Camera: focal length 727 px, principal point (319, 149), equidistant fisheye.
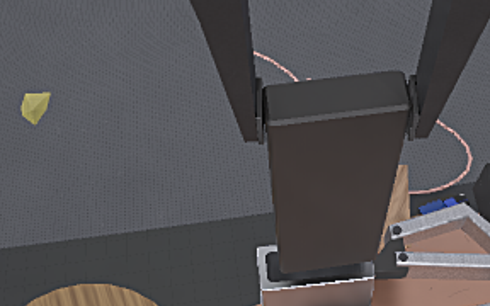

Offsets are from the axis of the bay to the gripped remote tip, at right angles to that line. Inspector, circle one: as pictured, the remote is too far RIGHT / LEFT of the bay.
Right
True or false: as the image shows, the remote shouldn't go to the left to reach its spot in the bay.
False
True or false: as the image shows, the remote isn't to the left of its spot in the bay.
True
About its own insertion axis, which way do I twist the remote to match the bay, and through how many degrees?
Clockwise, through 2 degrees.
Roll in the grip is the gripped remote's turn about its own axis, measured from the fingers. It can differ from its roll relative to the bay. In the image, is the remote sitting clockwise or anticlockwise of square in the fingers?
anticlockwise
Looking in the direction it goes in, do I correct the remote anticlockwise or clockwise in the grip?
clockwise
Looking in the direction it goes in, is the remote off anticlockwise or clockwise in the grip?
anticlockwise
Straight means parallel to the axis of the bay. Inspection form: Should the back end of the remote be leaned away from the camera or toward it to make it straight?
The back end should be leaned 7° away from the camera.
